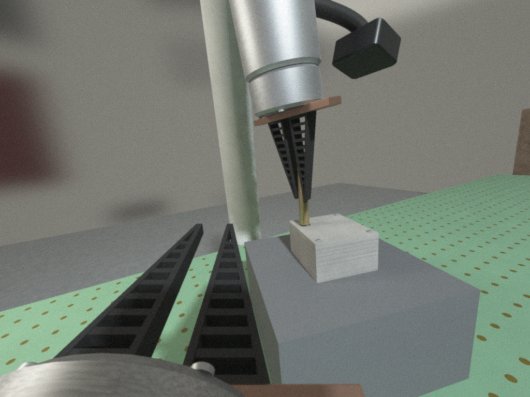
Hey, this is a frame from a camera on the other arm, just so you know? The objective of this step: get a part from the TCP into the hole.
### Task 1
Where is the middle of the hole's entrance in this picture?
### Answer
(305, 224)
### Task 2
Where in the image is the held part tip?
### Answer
(304, 223)
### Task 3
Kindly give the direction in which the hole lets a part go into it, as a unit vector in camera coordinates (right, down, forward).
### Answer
[0.09, 0.97, 0.21]
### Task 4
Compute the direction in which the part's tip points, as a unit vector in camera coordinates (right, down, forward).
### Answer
[0.08, 0.97, 0.22]
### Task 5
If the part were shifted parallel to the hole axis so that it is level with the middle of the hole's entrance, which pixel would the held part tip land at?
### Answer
(304, 225)
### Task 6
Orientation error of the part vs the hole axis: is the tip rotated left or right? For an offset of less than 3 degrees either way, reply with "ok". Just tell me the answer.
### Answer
ok
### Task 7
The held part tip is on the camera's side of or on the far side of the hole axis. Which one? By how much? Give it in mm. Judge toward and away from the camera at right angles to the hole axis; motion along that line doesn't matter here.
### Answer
Can't tell exactly from this view: probably between 4.0 mm to the camera's side and 10.0 mm to the far side. I'd look again from closer, or from another side.
